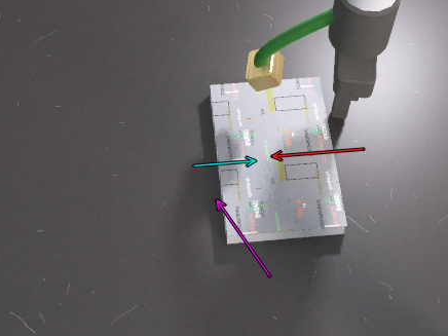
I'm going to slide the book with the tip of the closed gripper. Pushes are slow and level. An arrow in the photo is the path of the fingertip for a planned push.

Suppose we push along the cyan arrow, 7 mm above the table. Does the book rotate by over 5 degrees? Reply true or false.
false
